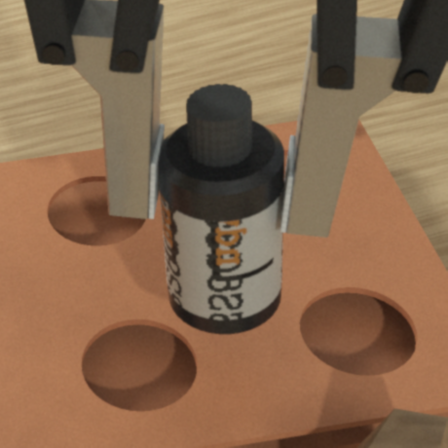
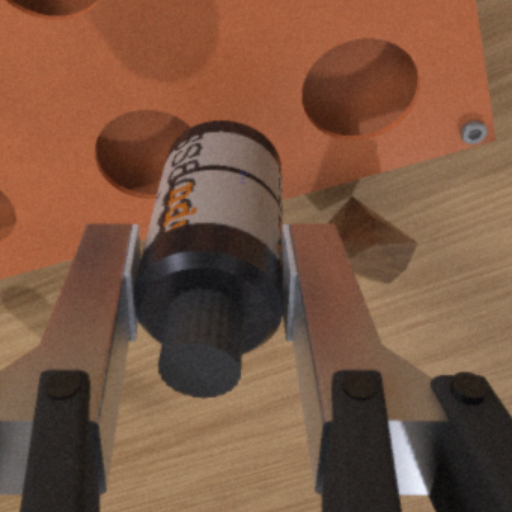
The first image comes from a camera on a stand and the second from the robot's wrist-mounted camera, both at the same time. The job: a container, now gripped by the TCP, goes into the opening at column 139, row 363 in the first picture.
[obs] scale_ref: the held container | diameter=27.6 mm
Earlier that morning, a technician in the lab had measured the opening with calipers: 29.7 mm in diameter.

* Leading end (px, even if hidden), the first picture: (224, 298)
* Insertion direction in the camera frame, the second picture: [0.00, -0.57, 0.82]
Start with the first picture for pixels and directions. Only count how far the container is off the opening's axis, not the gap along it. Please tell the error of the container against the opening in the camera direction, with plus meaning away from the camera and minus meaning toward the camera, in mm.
+8.6 mm
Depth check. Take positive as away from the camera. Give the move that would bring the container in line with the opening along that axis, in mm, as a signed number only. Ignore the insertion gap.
-8.6
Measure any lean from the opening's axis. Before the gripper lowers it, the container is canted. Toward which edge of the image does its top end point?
Left
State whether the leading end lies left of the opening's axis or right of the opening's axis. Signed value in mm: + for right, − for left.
+20.4
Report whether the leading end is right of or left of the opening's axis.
Right
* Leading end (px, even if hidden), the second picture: (224, 165)
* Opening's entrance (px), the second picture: (149, 156)
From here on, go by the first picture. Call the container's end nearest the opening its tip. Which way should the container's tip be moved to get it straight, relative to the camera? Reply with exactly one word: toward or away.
away
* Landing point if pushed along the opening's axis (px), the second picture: (223, 125)
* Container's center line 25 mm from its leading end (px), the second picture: (215, 233)
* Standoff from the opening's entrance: 17.7 mm
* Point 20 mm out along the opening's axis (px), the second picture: (143, 203)
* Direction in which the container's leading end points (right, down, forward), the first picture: [0.14, 0.74, 0.66]
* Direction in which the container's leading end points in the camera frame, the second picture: [0.09, -0.55, 0.83]
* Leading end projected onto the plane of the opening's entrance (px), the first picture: (220, 343)
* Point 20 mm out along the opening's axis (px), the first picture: (139, 312)
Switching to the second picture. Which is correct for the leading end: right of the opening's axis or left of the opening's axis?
Right
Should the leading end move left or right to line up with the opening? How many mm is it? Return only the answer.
Left, 19.1 mm
